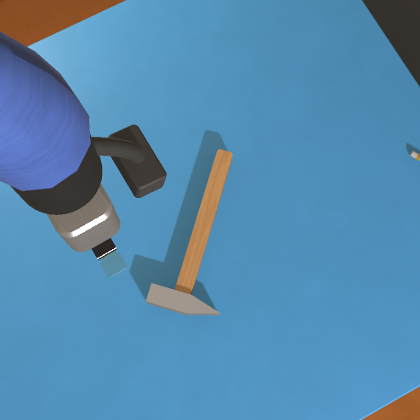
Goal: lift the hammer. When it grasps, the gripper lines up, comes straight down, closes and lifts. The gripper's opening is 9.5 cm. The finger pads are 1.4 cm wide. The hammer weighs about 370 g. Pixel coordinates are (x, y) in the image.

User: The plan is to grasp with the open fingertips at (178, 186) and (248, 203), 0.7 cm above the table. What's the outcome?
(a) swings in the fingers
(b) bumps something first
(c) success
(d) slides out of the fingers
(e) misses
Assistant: a
